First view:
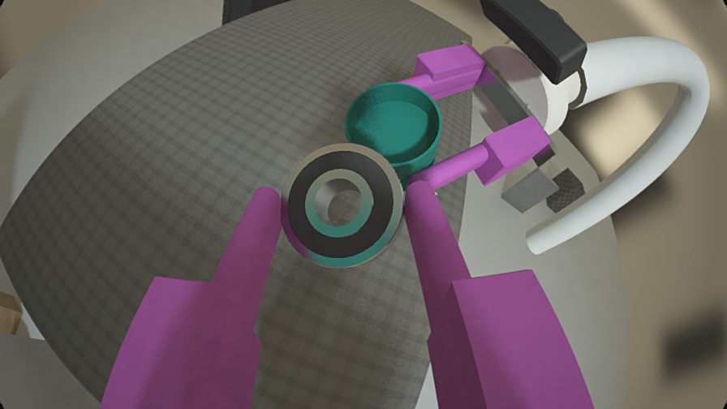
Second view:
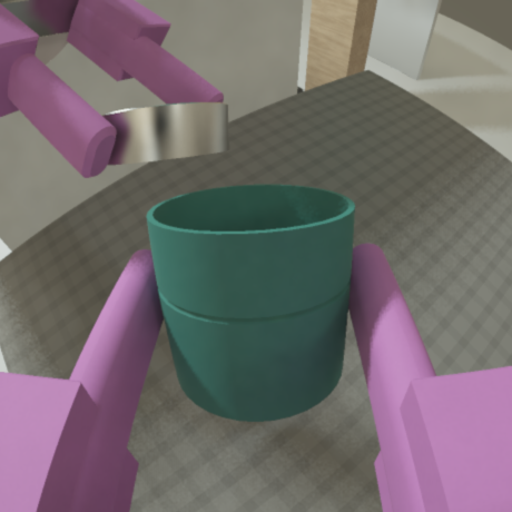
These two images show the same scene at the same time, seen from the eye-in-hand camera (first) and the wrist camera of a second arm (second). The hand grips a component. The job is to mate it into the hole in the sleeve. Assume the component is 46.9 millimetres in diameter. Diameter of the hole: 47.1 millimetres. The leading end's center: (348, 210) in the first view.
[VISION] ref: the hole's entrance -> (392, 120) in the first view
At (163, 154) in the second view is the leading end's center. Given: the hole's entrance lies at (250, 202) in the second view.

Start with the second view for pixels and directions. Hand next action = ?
Move the component 23.8 mm to the right and 45.2 mm toward the viewer. Then push it straight in.
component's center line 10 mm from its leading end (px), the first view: (341, 205)
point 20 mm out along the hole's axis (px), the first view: (389, 97)
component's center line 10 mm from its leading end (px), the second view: (162, 126)
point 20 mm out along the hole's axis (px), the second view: (247, 119)
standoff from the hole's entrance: 10.2 mm
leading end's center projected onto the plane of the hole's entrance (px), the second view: (166, 182)
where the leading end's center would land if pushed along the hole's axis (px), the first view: (353, 214)
